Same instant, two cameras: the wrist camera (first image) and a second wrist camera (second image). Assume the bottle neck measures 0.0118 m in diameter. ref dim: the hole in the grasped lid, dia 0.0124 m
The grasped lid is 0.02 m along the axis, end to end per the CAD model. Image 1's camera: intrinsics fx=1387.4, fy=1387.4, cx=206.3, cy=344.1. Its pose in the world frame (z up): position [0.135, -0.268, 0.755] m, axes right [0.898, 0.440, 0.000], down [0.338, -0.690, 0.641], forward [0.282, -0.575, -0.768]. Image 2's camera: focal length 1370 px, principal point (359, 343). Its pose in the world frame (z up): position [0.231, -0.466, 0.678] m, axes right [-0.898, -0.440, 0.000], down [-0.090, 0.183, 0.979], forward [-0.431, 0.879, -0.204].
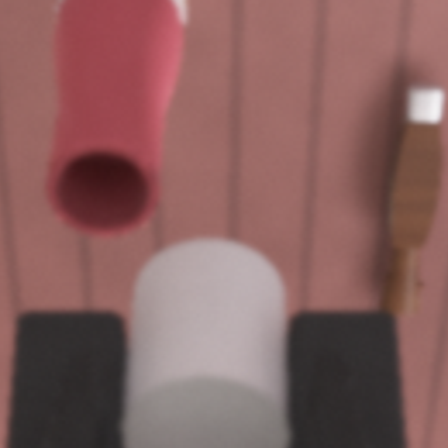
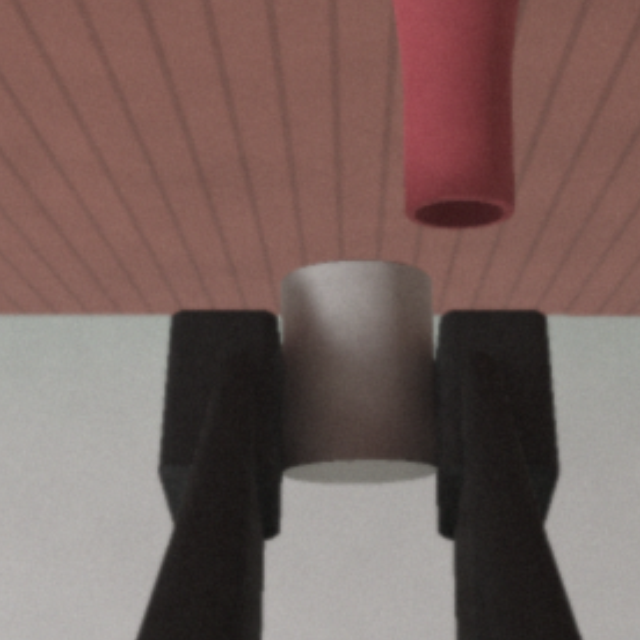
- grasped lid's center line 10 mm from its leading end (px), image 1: (207, 364)
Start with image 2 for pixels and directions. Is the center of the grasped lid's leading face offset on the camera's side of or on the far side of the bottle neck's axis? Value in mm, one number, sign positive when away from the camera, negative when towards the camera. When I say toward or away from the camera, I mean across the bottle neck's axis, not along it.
-7
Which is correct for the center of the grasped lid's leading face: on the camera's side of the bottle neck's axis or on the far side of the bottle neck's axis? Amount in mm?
7 mm to the camera's side
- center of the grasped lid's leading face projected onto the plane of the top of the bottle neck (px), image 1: (209, 244)
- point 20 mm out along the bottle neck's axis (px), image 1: (90, 312)
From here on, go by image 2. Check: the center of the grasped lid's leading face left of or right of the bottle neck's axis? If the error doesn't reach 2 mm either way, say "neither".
left
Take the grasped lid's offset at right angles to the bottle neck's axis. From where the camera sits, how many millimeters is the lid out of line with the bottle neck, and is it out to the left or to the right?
11 mm, to the left
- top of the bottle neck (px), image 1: (102, 191)
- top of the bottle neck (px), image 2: (459, 214)
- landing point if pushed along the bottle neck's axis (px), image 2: (356, 195)
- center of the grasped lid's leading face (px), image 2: (356, 280)
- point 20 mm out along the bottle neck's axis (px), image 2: (462, 398)
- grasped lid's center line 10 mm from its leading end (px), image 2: (358, 377)
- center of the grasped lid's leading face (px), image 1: (209, 296)
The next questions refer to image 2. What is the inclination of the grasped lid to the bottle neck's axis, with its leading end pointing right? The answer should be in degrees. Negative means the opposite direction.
-1
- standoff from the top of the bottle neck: 9 mm
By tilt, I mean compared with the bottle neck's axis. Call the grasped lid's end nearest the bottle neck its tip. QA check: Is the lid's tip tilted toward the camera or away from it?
The tip is tilted 2° away from the camera.
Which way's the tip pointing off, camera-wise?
Away from the camera.
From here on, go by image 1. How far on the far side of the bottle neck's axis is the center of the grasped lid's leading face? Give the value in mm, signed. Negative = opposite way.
6
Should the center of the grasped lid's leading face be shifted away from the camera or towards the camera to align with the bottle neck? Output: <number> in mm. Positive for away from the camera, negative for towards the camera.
-6
